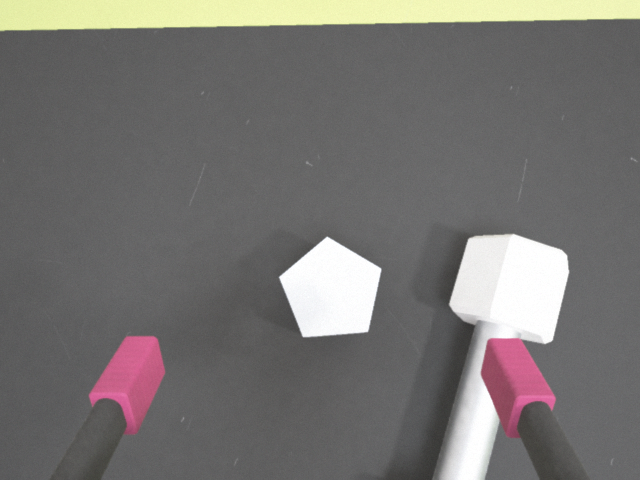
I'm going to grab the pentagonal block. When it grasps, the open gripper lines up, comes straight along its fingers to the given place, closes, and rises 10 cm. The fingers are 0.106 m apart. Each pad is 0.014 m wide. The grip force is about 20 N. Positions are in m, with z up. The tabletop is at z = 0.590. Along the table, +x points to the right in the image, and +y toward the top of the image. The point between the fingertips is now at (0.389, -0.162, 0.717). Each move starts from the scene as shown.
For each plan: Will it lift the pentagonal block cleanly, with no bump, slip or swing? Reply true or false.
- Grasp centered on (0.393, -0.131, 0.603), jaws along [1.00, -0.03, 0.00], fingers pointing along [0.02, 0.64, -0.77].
true
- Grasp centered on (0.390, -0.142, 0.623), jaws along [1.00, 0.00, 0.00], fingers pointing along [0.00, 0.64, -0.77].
true
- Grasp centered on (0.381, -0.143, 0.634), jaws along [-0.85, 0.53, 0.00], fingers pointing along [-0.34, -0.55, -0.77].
false
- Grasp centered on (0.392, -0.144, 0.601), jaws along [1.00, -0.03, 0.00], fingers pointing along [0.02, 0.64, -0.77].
true
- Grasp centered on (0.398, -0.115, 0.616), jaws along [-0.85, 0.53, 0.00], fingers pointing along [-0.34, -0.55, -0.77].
true
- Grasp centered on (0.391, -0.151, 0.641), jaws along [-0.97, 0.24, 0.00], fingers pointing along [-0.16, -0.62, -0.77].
false
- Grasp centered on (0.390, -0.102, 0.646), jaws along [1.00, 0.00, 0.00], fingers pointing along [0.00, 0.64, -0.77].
false
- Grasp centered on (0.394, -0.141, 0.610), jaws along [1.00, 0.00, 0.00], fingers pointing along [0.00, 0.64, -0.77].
true
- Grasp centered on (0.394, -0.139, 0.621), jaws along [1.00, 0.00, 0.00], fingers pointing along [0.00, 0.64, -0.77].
true
